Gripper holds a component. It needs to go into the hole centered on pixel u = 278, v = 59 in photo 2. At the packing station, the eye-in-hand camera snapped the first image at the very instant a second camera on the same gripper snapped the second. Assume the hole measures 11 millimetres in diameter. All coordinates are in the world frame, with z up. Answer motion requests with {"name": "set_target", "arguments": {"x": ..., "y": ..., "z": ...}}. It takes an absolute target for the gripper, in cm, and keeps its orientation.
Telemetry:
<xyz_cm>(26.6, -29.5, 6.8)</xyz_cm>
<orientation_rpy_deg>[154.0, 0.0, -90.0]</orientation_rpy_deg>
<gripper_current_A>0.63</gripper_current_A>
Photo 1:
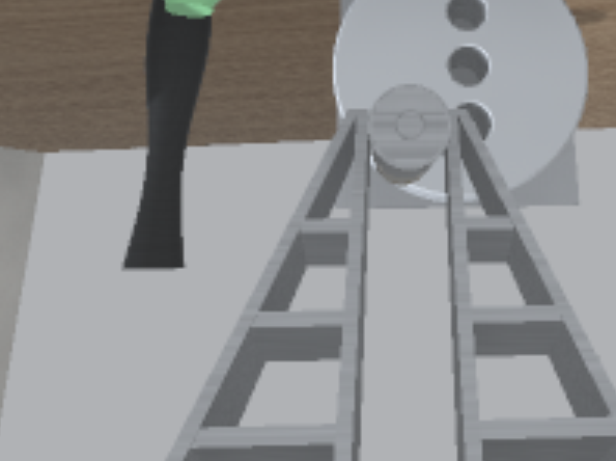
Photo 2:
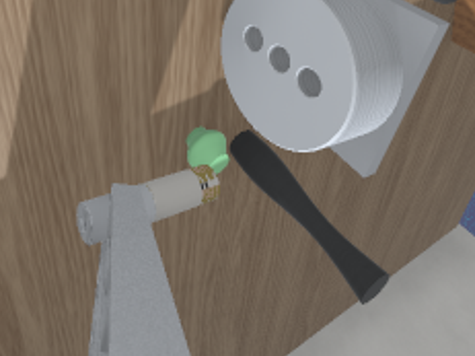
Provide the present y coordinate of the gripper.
-29.5 cm
